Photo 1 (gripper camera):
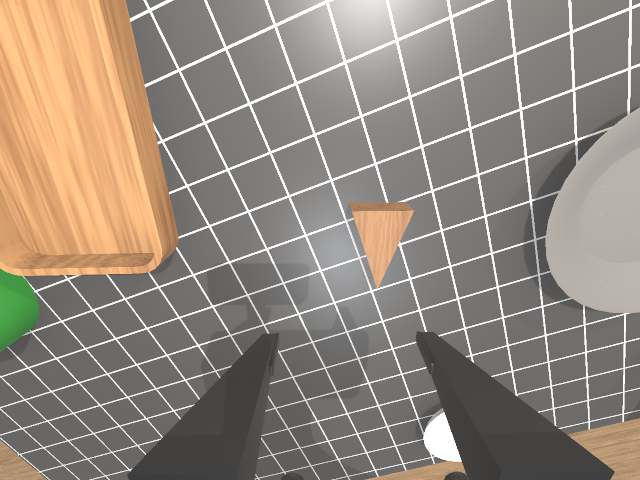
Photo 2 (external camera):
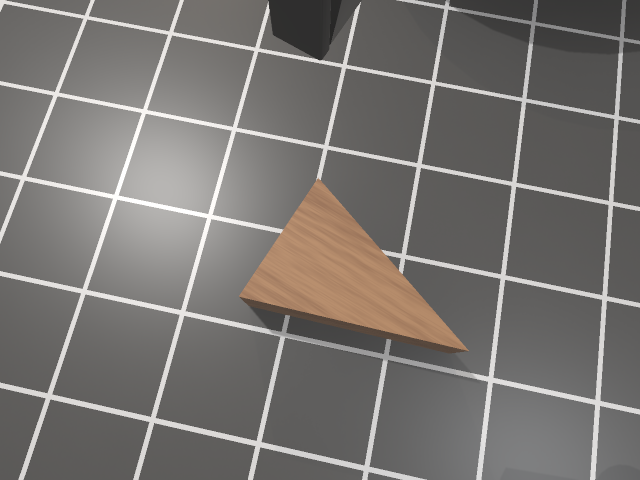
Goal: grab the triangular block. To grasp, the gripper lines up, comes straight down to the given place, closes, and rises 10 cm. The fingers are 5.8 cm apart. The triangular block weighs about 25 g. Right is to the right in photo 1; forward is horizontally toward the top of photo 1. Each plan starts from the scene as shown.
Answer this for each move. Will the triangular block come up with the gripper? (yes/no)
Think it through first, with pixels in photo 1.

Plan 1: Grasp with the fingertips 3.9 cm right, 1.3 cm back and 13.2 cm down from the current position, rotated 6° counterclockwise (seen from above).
Open fingertips: (346, 246) and (415, 238)
Their height above the table: 1.3 cm
Way in: clear.
The fingers overlap it by 1.1 cm from their tips.
Width at the pads: 2.8 cm
Once gripped, the pads press on it about 20° from head-on.
Weight: about 25 g
Center of mass: (378, 233), 0.8 cm horizontally from the middle of where it's gripped
The pads can hold that.
Answer: yes

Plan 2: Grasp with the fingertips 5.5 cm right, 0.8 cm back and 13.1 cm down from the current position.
Open fingertips: (365, 237) and (435, 236)
Their height above the table: 1.4 cm
Way in: a finger hits the triangular block at (366, 244).
Answer: no

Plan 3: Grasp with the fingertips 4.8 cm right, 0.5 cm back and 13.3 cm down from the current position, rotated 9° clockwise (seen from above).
Open fingertips: (357, 228) and (425, 237)
Their height above the table: 1.3 cm
Way in: a finger hits the triangular block at (358, 231).
Answer: no

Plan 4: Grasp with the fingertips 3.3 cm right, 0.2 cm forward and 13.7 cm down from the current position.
Open fingertips: (339, 224) and (408, 223)
Their height above the table: 0.9 cm
Way in: clear.
The fingers overlap it by 1.6 cm from their tips.
Width at the pads: 3.8 cm
Once gripped, the pads press on it about 20° from head-on.
Weight: about 25 g
Center of mass: (378, 233), 0.7 cm horizontally from the middle of where it's gripped
The pads can hold that.
Answer: yes

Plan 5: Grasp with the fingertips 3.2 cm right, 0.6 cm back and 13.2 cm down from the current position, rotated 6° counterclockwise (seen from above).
Open fingertips: (338, 238) and (407, 230)
Their height above the table: 1.4 cm
Way in: clear.
The fingers overlap it by 1.1 cm from their tips.
Width at the pads: 3.2 cm
Once gripped, the pads press on it about 20° from head-on.
Weight: about 25 g
Center of mass: (378, 233), 0.0 cm horizontally from the middle of where it's gripped
The pads can hold that.
Answer: yes

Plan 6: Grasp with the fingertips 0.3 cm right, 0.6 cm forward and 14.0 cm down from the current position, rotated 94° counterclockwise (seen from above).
Open fingertips: (335, 184) and (339, 249)
Their height above the table: 0.6 cm
Way in: clear.
Between the pads: nothing. They close 0.8 cm to the side of it.
Answer: no

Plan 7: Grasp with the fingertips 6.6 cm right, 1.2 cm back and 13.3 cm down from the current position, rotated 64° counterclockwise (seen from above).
Open fingertips: (395, 268) and (430, 211)
Their height above the table: 1.2 cm
Way in: clear.
Between the pads: nothing. They close 0.9 cm to the side of it.
Answer: no
